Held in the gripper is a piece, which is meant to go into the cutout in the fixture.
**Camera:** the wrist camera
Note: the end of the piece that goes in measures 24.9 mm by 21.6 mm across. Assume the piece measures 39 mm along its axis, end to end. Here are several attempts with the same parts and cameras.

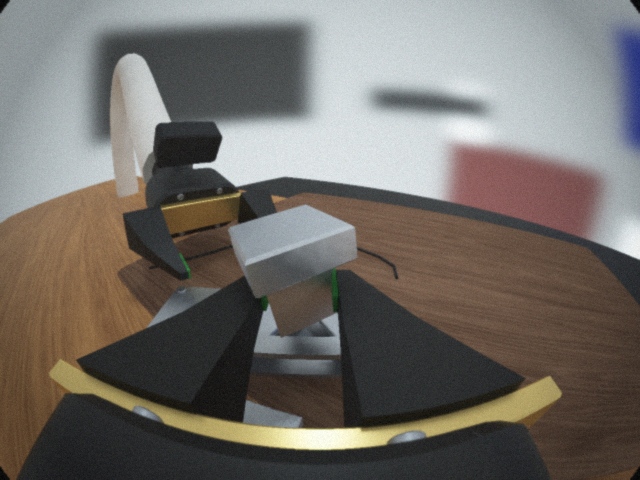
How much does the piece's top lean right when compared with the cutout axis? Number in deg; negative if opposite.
-8
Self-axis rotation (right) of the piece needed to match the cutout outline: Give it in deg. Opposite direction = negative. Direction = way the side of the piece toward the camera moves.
-28
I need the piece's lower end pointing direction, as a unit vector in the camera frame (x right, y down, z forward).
[0.14, 0.90, 0.41]

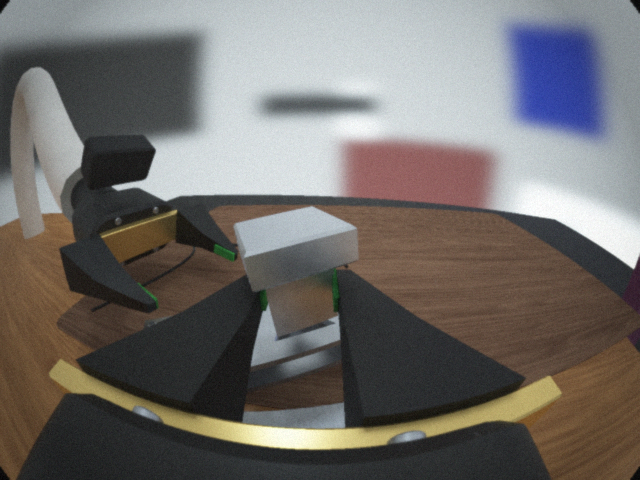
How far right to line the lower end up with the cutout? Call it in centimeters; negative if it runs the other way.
-0.12
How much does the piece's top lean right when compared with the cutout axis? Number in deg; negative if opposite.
-5
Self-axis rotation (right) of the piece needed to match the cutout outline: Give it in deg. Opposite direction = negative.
1
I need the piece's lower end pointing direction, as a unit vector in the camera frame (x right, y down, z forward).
[0.10, 0.93, 0.36]

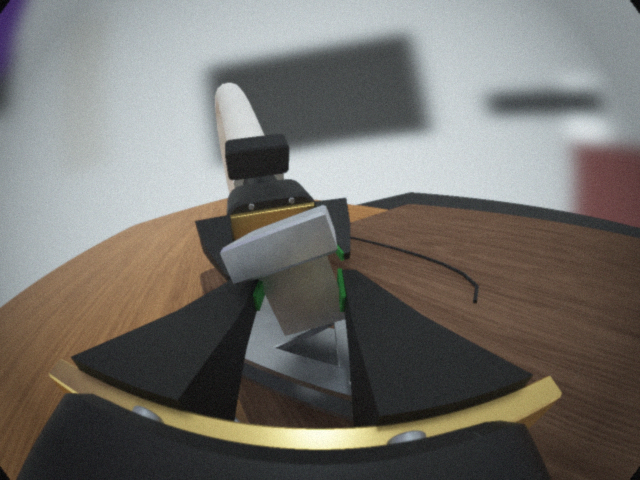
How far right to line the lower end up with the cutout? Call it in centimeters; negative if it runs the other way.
-0.31
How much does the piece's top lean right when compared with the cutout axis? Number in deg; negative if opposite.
-9
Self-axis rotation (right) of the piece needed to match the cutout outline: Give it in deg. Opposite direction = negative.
-28
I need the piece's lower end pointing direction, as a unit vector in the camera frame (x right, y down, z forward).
[0.34, 0.92, 0.18]

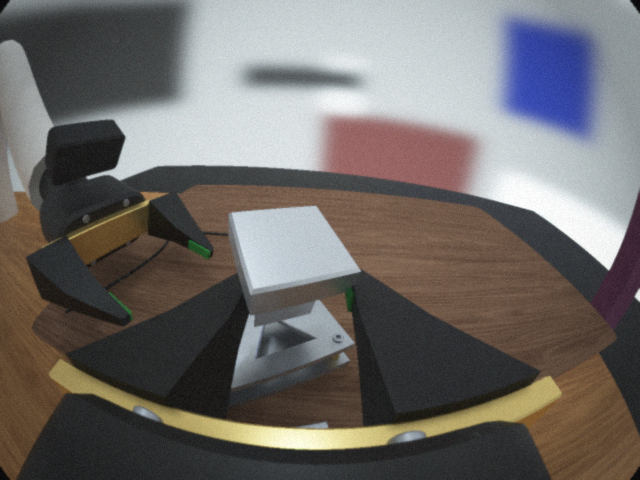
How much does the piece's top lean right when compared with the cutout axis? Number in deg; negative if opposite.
7
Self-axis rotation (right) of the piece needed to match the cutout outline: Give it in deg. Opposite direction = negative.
2
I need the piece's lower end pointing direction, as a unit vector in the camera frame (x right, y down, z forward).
[-0.23, 0.73, 0.64]

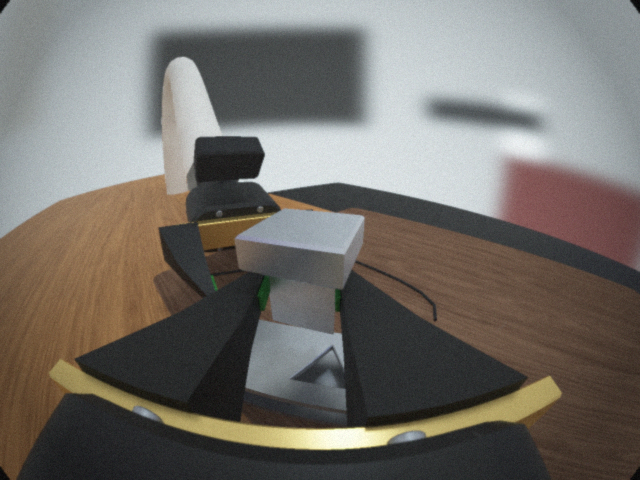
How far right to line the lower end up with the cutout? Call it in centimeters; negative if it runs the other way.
0.70
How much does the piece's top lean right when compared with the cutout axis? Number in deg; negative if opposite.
0
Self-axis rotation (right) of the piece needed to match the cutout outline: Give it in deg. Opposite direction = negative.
6
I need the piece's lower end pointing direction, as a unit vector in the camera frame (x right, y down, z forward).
[0.00, 0.93, 0.38]

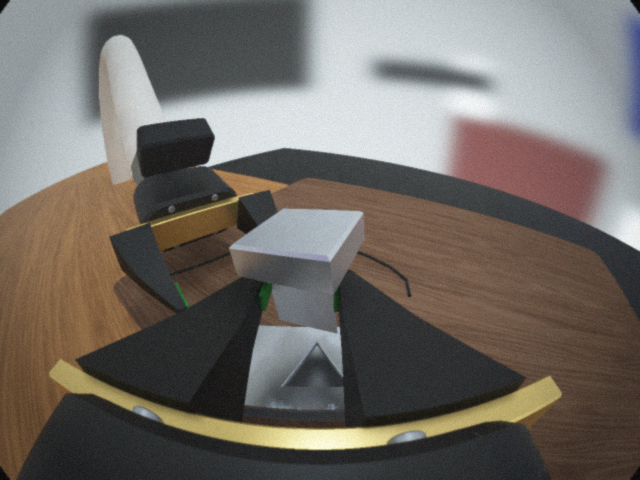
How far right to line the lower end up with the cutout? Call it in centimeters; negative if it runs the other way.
0.03
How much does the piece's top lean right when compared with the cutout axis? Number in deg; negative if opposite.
-6
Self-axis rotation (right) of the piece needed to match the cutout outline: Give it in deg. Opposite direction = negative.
23
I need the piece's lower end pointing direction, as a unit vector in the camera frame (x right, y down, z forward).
[0.11, 0.89, 0.44]
